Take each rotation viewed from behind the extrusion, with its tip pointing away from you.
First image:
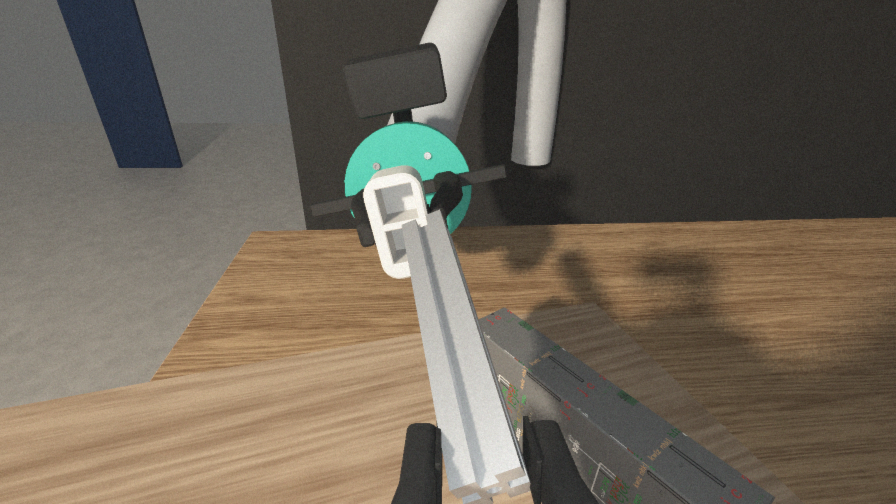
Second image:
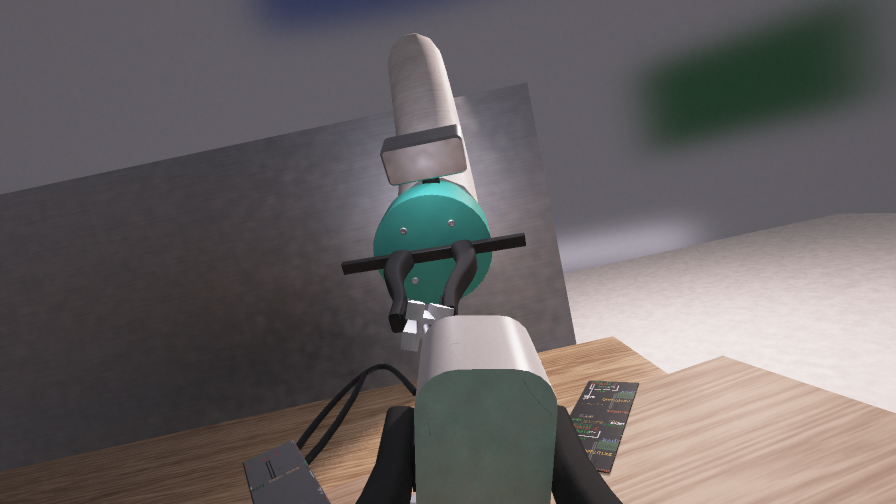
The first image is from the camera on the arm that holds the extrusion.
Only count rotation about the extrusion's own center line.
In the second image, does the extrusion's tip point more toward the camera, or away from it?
toward

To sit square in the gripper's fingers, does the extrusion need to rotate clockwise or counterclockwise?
clockwise
